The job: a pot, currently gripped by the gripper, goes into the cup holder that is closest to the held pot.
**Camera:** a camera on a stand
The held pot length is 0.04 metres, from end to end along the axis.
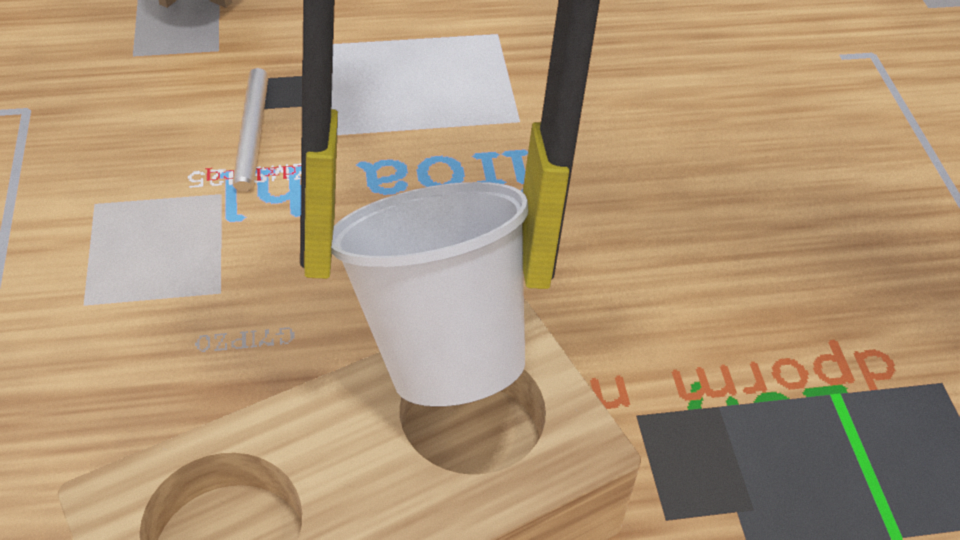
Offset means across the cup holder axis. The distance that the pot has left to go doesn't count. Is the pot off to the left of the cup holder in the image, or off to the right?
It's off to the left.
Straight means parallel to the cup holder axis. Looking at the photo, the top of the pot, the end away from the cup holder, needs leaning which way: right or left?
right
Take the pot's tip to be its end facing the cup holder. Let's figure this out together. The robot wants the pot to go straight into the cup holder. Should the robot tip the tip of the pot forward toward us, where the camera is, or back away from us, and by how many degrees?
Back away from us, 27.4 degrees.
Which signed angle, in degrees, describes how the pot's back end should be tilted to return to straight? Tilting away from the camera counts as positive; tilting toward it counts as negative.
-27.4°
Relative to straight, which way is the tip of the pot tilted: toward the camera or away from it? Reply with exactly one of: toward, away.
toward
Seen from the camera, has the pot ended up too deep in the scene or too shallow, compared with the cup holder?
Too deep
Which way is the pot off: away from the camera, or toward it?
away
